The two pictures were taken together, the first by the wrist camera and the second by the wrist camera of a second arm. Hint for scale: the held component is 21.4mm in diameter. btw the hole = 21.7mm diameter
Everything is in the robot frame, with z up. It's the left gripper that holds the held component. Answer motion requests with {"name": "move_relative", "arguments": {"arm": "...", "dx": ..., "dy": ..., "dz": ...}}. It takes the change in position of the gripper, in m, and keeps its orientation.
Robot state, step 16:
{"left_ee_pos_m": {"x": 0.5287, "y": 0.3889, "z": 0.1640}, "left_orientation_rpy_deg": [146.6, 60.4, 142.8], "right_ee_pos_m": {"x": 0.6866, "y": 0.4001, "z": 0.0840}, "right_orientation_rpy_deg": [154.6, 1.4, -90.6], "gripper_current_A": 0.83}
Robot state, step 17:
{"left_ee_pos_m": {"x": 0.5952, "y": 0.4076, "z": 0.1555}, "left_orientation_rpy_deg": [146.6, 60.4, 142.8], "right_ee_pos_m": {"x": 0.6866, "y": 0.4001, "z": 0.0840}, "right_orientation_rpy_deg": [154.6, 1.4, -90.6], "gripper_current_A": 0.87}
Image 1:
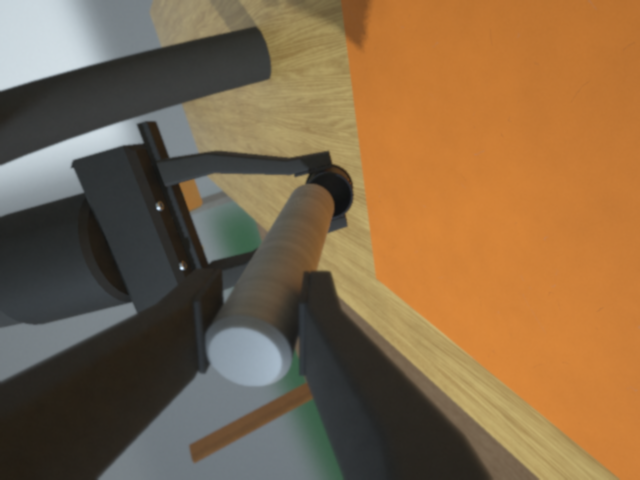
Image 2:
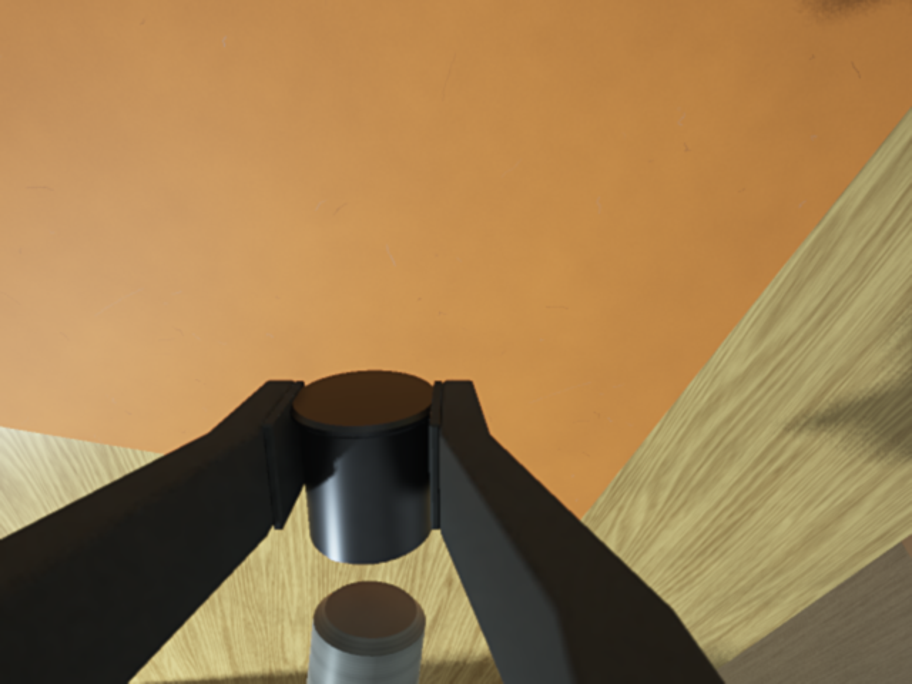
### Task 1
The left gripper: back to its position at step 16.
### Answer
{"name": "move_relative", "arguments": {"arm": "left", "dx": -0.0665, "dy": -0.0187, "dz": 0.0085}}
